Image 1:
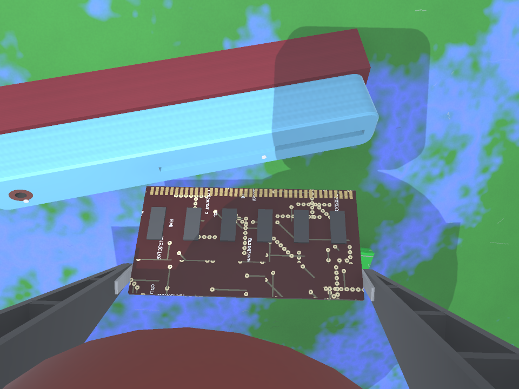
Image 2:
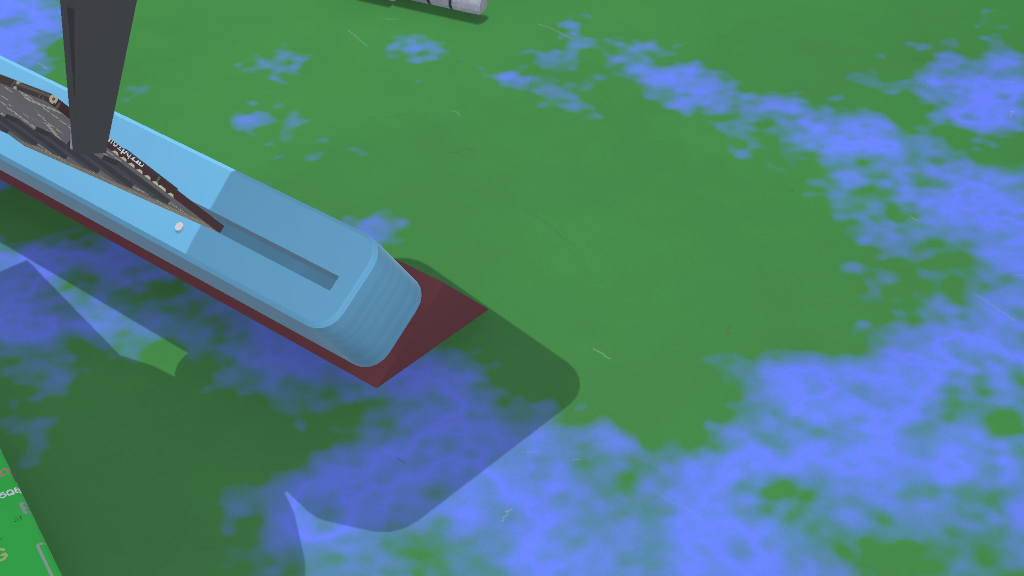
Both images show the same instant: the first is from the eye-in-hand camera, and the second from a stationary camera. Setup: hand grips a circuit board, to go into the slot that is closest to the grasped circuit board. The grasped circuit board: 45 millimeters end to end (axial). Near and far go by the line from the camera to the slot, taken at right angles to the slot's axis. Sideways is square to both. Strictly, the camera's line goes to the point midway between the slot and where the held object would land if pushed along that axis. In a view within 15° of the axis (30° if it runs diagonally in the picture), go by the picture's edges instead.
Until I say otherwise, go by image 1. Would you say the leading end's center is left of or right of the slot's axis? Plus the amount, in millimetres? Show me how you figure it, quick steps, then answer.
Leading end at [250, 188], slot at [263, 150]
Gap along the axis ≈ 14.1 mm
Pushed straight in, it lands at [243, 160]
Its miss has a component of 21.8 px left
Scale that way ≈ 2.4 px/mm
Offset = 21.8 / 2.4 = 9.1 mm
Answer: left, 9.1 mm
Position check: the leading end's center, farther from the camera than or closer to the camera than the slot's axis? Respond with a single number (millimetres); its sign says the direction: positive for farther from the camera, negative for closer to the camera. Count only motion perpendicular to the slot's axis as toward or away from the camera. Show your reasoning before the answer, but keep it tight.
Image 1: leading end at [250, 188], slot at [263, 150]
Image 2: leading end at [116, 182], slot at [191, 209]
Let g be the gap along the axis, d the offset away from image 1's camera, and s the offset to the right in image 1
s ≈ -9.1 mm
In image 1 it looks 13.6 mm out along the axis: 0.83 g + 0.55 d + 0.02 s = 13.6
In image 2 it looks 5.9 mm across the axis (down is positive): 0.96 d - 0.27 s = 5.9
Solving: g = 14.2 mm, d = 3.6 mm
Answer: 3.6
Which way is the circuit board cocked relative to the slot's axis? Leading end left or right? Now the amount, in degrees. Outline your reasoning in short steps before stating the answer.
Leading end at [250, 188]
30 mm back along its center line: [247, 258]
If it were straight, that would be at [266, 256]
The difference has a component of 18.9 px left
At about 2.67 px/mm, that's 18.9 / 2.67 = 7.1 mm
Its back end leans asin(7.1 / 30) = 14° that way, so its leading end points right
Answer: right, 14°
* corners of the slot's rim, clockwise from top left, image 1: [159, 167], [364, 129], [362, 134], [161, 171]
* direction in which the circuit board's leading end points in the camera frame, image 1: [0.03, -0.88, 0.48]
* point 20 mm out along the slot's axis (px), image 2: [139, 165]
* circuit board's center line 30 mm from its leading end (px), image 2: [7, 101]
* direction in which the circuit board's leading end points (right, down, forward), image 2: [0.54, 0.49, 0.68]
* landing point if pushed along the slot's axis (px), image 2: [153, 213]
